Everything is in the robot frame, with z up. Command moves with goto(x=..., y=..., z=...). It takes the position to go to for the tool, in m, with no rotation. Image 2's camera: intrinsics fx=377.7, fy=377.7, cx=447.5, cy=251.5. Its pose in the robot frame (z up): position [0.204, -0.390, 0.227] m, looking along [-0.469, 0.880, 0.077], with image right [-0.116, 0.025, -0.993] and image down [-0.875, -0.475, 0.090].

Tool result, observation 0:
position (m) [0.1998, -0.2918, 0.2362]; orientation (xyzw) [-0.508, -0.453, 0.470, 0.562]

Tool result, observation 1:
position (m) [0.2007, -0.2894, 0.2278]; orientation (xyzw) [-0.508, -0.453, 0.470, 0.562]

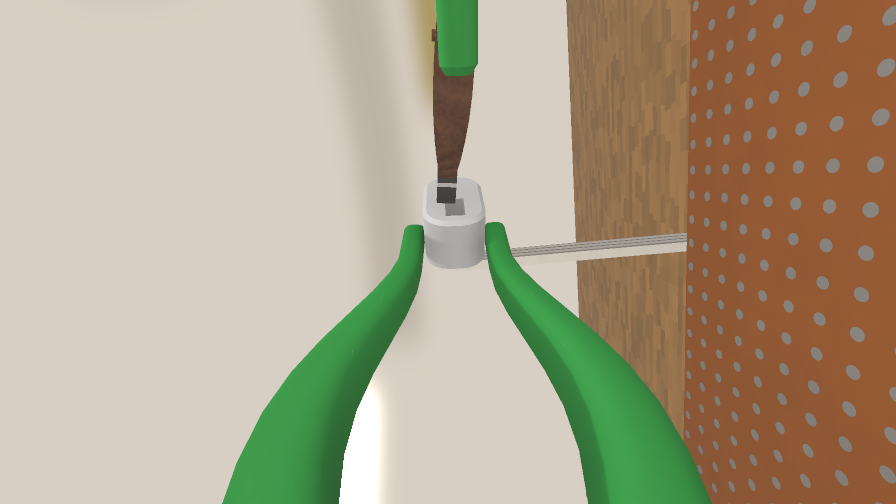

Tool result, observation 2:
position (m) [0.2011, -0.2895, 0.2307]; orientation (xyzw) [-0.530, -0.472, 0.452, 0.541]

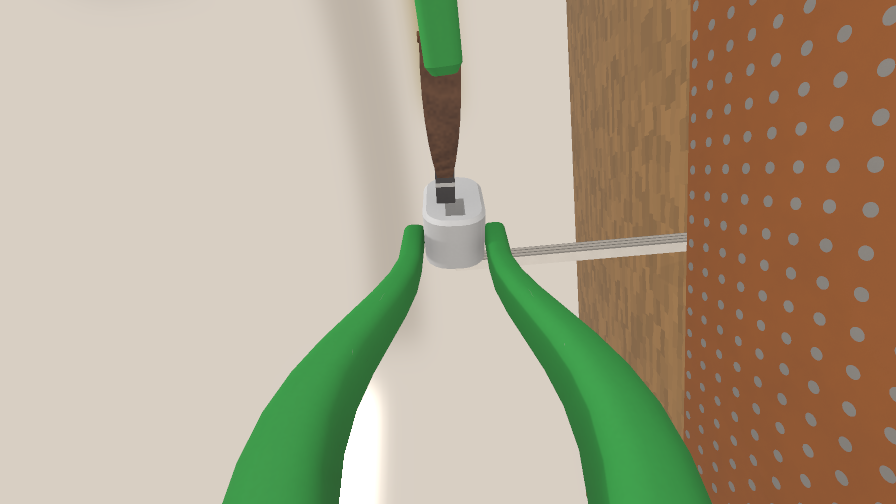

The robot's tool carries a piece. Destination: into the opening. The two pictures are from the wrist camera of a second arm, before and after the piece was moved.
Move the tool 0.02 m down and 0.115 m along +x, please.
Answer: goto(x=0.3161, y=-0.2895, z=0.2107)

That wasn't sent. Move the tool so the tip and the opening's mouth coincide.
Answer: goto(x=0.1989, y=-0.2935, z=0.2282)
